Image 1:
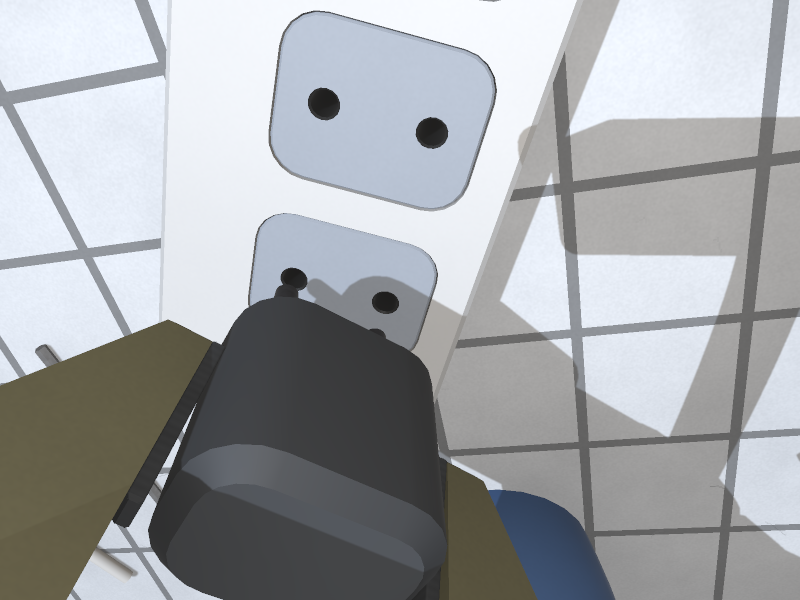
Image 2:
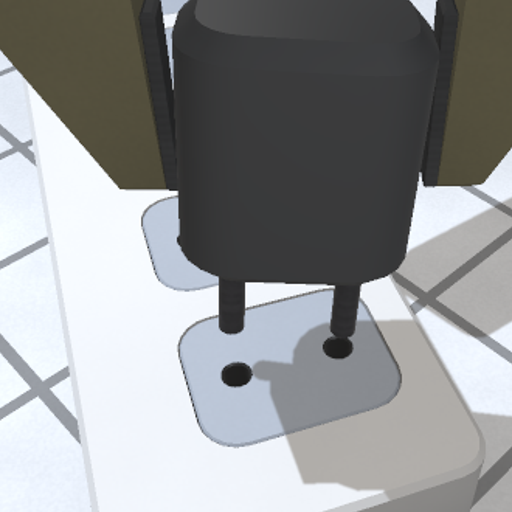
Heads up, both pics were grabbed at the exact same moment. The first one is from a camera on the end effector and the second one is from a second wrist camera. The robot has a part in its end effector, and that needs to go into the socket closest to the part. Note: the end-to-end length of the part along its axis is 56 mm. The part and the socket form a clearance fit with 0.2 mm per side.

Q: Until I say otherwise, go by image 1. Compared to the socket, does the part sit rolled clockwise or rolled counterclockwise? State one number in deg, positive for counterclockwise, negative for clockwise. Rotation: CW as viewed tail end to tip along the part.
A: -18
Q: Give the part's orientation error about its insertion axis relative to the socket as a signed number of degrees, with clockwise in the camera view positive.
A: 18°
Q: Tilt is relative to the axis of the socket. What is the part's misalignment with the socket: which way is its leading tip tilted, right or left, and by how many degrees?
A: Left, 5 degrees
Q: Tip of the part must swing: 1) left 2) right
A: 2
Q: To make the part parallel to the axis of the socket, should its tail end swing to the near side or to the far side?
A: Far side
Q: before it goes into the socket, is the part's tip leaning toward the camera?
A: no
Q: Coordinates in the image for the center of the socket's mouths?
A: (339, 291)
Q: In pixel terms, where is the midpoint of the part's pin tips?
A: (331, 315)
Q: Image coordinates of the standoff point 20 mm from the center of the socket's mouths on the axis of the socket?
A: (319, 352)
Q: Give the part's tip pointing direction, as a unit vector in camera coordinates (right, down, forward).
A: [-0.02, -0.50, 0.86]
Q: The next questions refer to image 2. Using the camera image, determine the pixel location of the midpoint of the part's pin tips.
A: (287, 329)
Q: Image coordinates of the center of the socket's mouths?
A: (288, 360)
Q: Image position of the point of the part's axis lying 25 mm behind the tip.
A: (295, 209)
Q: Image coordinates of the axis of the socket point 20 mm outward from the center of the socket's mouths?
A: (285, 283)
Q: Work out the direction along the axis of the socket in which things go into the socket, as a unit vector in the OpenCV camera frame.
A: [-0.01, 0.72, 0.70]
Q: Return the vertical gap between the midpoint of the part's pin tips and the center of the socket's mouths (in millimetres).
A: 8.4
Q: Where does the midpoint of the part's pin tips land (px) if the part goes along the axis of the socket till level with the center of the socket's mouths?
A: (288, 360)
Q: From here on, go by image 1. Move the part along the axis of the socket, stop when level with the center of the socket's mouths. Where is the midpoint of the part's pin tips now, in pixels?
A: (339, 291)
